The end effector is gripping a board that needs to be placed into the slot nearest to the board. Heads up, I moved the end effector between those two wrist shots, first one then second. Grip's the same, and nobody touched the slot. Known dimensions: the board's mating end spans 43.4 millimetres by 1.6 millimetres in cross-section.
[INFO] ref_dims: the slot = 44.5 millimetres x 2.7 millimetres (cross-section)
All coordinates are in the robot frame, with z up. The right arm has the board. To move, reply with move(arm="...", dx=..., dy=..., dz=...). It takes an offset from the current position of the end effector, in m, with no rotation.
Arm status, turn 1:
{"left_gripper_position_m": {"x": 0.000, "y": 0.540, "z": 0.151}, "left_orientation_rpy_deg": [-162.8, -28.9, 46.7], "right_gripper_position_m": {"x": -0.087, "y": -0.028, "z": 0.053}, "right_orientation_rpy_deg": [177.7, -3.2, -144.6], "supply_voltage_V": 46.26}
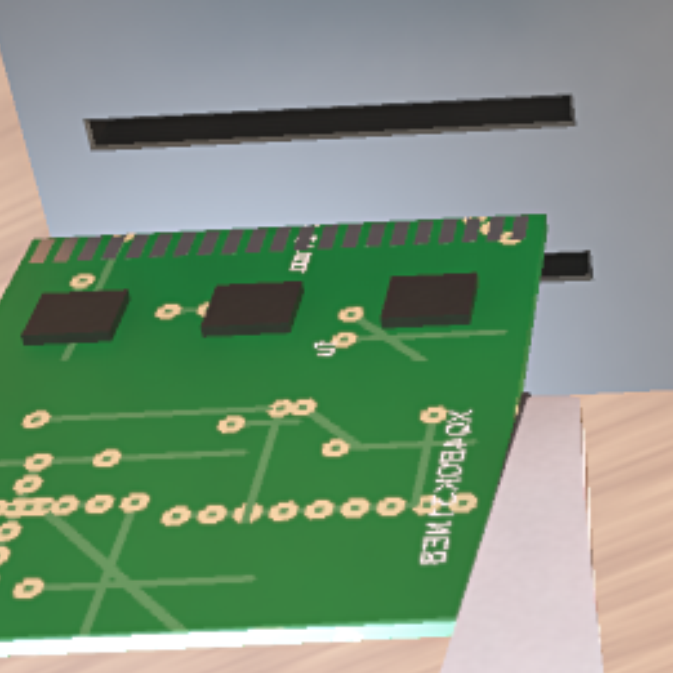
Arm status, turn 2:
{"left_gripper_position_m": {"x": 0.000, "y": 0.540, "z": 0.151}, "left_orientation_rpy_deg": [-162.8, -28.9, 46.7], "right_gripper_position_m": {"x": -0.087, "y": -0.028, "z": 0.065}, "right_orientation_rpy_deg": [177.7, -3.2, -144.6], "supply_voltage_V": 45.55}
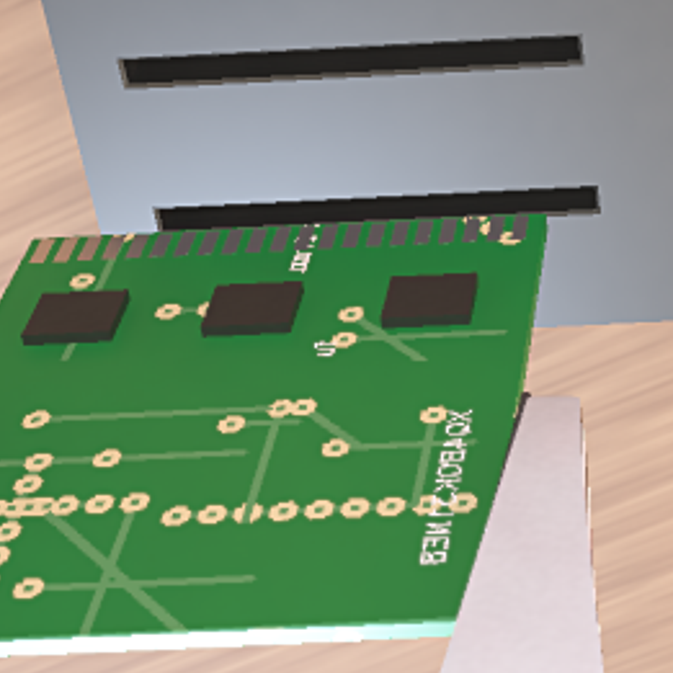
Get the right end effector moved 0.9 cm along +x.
move(arm="right", dx=0.009, dy=0.000, dz=0.000)
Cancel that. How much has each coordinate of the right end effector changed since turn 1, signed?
{"x": 0.000, "y": 0.000, "z": 0.012}
